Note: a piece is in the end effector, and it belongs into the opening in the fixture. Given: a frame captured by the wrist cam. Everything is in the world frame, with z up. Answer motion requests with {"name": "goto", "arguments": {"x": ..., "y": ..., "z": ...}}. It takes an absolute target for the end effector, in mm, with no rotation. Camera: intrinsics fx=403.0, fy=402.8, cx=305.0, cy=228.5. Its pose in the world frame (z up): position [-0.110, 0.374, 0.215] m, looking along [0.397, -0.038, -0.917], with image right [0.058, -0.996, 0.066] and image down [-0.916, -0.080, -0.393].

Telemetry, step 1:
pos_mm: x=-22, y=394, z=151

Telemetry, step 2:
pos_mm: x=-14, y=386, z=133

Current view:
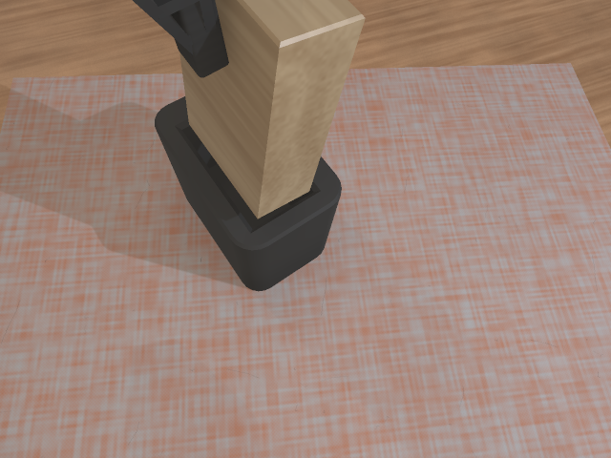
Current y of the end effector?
386 mm
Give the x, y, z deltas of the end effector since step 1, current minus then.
x=8, y=-8, z=-18
